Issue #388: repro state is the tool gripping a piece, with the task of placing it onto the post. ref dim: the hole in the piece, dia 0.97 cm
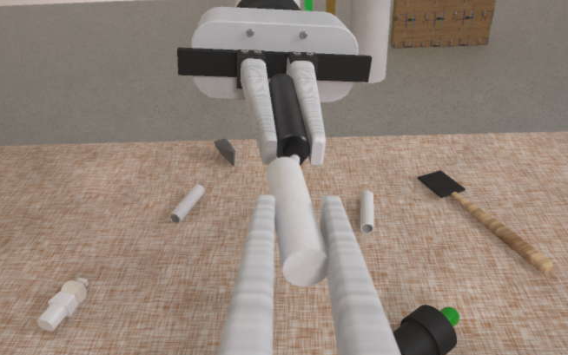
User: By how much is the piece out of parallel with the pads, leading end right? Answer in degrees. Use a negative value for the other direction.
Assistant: -6

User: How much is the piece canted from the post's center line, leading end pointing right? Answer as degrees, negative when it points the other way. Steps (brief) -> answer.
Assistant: Leading end at (283, 172)
50 mm back along its center line: (305, 264)
If it were straight, that would be at (294, 264)
The difference has a component of 11.3 px right
At about 3.81 px/mm, that's 11.3 / 3.81 = 3.0 mm
Its back end leans asin(3.0 / 50) = 3° that way, so its leading end points left
Answer: -3

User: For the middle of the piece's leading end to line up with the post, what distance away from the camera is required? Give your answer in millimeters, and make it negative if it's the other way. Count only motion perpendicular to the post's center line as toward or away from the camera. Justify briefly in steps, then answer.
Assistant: Leading end at (283, 172), post at (295, 166)
Gap along the axis ≈ 10.9 mm
Pushed straight on, it lands at (281, 158)
Its miss has a component of 9.5 px towards the camera
Scale that way ≈ 2.31 px/mm
Offset = 9.5 / 2.31 = 4.1 mm
Answer: 4.1

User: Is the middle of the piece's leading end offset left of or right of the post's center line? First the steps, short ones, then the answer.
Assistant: Leading end at (283, 172), post at (295, 166)
Gap along the axis ≈ 10.9 mm
Pushed straight on, it lands at (281, 158)
Its miss has a component of 12.4 px left
Scale that way ≈ 2.62 px/mm
Offset = 12.4 / 2.62 = 4.7 mm
Answer: left
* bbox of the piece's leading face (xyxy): [266, 156, 300, 187]
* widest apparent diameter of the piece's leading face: 35 px
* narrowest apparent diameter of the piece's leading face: 30 px
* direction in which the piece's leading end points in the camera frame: [-0.10, -0.47, 0.88]
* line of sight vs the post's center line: 29 degrees
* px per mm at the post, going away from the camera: 2.3
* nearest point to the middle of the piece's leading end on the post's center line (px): (298, 180)
